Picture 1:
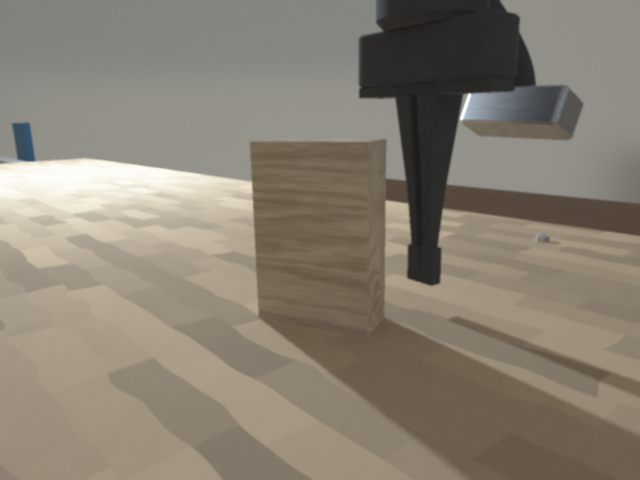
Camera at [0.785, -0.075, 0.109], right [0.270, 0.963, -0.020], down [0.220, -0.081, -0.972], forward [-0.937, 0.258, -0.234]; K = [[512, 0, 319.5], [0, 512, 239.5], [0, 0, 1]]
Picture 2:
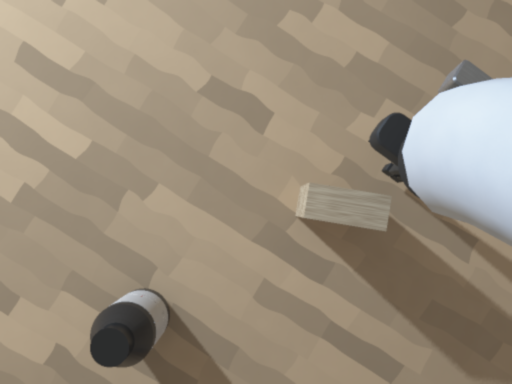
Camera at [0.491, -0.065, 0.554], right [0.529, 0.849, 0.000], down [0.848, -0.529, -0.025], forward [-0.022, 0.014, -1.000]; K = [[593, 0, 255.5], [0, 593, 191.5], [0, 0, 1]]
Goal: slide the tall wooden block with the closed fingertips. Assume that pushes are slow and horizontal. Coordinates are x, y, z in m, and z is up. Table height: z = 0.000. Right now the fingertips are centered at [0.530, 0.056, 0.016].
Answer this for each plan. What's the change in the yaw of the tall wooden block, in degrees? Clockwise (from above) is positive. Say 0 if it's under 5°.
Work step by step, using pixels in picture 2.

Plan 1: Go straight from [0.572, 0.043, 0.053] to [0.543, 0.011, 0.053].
Center of mass: [339, 206]
Path: [415, 220] to [364, 211]
Looking along the push, its line passes 0.001 m left of the center of mass.
That leaves almost no lever to turn it.
Answer: 0
